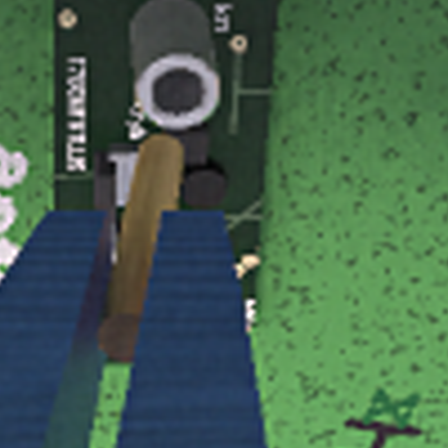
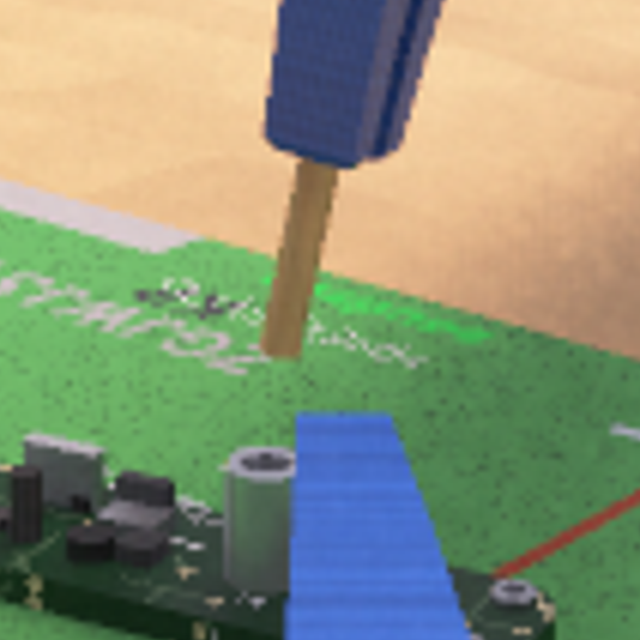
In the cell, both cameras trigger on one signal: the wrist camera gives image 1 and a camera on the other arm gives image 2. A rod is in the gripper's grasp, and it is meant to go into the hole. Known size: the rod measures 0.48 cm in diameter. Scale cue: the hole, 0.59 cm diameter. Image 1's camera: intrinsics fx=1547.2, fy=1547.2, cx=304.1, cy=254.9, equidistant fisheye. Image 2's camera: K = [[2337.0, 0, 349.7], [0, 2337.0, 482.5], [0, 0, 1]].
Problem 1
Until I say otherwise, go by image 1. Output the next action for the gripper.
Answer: Swing the rod's rear end 7° right and 9° farther from the camera, pivoting on its tip. Shift the rod 2.6 mm right. Then push it straight in.
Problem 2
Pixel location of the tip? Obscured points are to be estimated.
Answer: [161, 155]
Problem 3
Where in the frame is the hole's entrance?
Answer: [178, 94]
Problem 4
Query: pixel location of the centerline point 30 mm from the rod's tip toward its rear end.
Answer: [132, 305]
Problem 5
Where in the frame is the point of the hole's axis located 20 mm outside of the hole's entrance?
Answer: [193, 199]
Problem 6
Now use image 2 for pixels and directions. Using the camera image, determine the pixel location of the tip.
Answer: [278, 353]
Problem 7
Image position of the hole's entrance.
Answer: [265, 460]
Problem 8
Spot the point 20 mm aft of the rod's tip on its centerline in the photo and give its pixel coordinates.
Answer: [315, 182]
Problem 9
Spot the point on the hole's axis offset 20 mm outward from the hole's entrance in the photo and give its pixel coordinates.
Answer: [268, 294]
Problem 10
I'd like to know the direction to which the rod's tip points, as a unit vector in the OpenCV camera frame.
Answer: [-0.21, 0.92, 0.32]
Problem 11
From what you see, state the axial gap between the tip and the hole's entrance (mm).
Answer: 12.2 mm
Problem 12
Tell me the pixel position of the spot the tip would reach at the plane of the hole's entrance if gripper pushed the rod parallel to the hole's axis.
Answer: [276, 452]
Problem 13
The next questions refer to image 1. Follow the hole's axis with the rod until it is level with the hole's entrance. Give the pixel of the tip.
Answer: [154, 94]
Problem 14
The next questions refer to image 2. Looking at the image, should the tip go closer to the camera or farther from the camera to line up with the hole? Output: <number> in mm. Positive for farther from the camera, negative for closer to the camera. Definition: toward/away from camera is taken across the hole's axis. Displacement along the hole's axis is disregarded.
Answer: -2.3
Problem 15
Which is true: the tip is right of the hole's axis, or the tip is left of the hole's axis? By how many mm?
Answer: right, 1.3 mm
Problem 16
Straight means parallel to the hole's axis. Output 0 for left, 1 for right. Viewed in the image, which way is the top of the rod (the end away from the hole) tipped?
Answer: 1
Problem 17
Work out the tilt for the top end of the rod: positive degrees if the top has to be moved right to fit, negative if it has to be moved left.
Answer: -11°
